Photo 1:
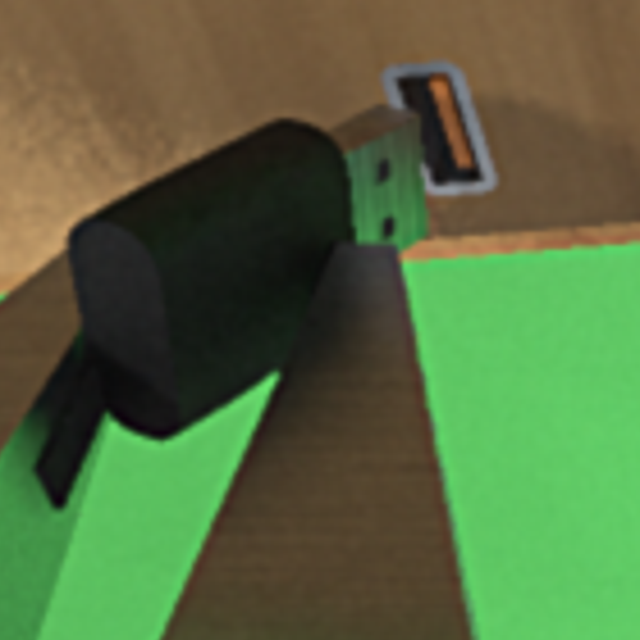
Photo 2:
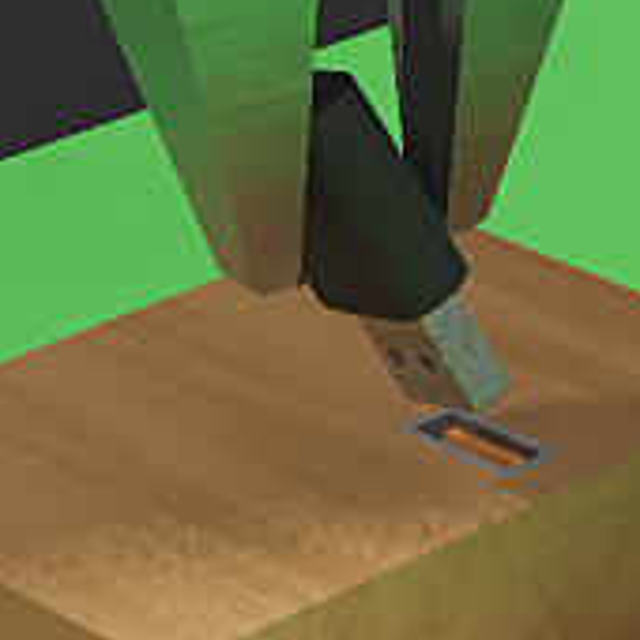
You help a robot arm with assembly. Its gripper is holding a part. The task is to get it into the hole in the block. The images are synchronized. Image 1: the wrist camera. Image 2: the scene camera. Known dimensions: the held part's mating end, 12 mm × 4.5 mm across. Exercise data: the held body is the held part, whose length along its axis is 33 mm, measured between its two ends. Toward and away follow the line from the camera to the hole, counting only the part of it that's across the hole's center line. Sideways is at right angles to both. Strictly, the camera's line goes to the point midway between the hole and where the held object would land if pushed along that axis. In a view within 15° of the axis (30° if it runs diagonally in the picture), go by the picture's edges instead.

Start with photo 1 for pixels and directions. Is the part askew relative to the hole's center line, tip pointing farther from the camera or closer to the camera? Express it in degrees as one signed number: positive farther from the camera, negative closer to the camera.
+5
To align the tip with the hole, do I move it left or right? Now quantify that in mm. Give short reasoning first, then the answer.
Tip at (404, 170), hole at (440, 130)
Gap along the axis ≈ 5.6 mm
Pushed straight in, it lands at (415, 132)
Its miss has a component of 23.0 px left
Scale that way ≈ 11.46 px/mm
Offset = 23.0 / 11.46 = 2.0 mm
So: Right, 2.0 mm
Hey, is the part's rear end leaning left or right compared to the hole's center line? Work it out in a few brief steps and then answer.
Tip at (404, 170)
30 mm back along its center line: (156, 315)
If it were straight, that would be at (327, 418)
The difference has a component of 193.9 px left
At about 14.25 px/mm, that's 193.9 / 14.25 = 13.6 mm
Its rear end leans asin(13.6 / 30) = 27° that way, so its tip points right
So: Left
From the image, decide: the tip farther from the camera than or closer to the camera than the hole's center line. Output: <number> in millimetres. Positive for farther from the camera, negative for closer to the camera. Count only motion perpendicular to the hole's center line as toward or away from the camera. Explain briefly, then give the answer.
Photo 1: tip at (404, 170), hole at (440, 130)
Photo 2: tip at (459, 393), hole at (477, 440)
Let g be the gap along the axis, d the offset away from photo 1's camera, and s the offset to the right in photo 1
s ≈ -2.0 mm
In photo 1 it looks 4.3 mm out along the axis: 0.63 g + 0.78 d + 0.01 s = 4.3
In photo 2 it looks 4.3 mm out along the axis: 0.9 g - 0.42 d + 0.12 s = 4.3
Solving: g = 5.5 mm, d = 1.1 mm
So: +1.1
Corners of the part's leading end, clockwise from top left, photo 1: (377, 102), (421, 112), (429, 236), (387, 225)
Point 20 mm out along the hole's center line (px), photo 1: (397, 277)
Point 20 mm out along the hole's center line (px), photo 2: (475, 240)
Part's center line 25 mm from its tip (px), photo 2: (325, 172)
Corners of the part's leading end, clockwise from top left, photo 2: (406, 401), (440, 371), (513, 385), (478, 416)
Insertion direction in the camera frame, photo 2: [0.01, 0.85, 0.53]
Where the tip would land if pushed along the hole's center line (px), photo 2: (460, 448)
